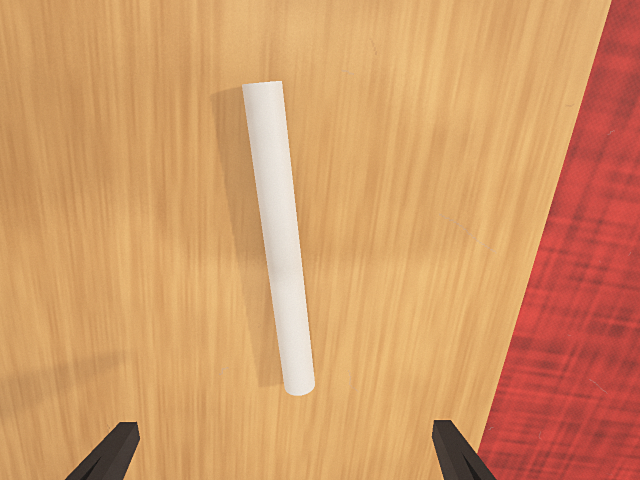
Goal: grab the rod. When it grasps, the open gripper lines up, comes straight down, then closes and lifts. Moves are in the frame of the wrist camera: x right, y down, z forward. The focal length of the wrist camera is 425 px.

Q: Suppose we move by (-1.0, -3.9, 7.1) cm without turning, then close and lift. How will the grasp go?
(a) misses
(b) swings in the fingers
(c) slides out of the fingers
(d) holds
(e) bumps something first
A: a

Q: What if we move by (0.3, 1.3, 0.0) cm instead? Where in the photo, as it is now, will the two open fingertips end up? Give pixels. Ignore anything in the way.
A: (151, 476) and (445, 474)

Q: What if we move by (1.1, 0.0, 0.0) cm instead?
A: (178, 430) and (471, 428)

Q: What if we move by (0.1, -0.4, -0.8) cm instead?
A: (128, 429) and (444, 427)

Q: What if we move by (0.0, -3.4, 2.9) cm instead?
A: (175, 290) and (411, 290)

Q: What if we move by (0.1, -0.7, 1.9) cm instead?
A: (168, 381) and (421, 380)

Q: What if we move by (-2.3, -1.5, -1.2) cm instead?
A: (22, 390) and (351, 389)

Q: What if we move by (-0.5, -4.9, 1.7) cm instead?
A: (146, 248) and (403, 248)

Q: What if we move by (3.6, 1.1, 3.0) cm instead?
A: (280, 423) and (512, 421)
